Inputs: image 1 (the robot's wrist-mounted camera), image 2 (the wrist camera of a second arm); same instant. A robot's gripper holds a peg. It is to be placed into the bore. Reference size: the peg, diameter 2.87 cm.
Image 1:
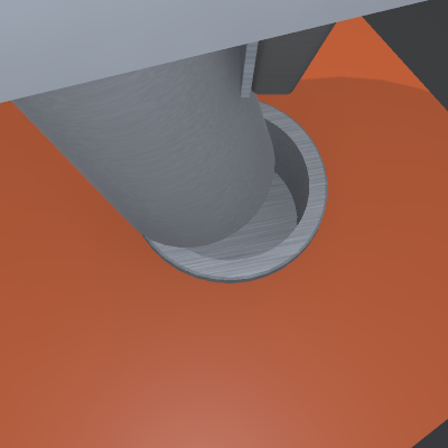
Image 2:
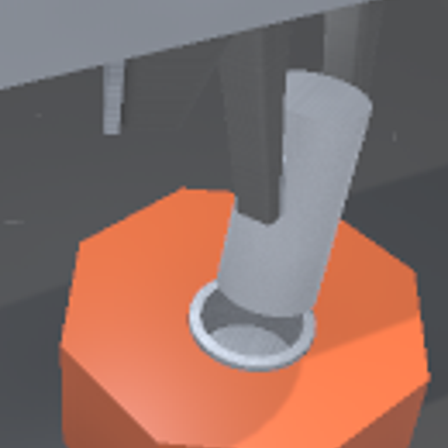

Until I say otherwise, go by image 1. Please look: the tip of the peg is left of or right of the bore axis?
left

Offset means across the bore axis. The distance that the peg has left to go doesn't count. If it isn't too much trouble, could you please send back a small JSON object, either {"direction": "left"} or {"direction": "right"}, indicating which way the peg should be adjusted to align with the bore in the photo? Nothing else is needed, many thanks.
{"direction": "right"}

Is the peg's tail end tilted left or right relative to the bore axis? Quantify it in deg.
left, 12°

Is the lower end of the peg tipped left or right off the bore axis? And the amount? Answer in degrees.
right, 12°

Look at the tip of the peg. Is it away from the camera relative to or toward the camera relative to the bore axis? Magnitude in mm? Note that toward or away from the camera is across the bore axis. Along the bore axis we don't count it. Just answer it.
toward, 1 mm

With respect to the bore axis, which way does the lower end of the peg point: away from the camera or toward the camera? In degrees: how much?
away, 1°

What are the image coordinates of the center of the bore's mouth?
[228, 181]

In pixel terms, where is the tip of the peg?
[192, 166]

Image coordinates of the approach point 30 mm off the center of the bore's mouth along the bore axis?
[235, 102]

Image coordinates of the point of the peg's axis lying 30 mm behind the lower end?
[142, 83]

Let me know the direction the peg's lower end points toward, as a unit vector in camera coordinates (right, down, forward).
[0.20, 0.42, 0.89]

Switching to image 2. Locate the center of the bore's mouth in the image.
[252, 317]

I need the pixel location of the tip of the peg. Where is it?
[266, 286]

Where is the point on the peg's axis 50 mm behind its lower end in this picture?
[306, 131]

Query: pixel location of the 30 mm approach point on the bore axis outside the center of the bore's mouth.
[262, 240]

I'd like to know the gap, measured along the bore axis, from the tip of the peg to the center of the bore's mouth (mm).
7 mm

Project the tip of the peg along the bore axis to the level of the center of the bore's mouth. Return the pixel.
[264, 304]

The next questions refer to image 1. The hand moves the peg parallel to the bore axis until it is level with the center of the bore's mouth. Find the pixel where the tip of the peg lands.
[192, 183]
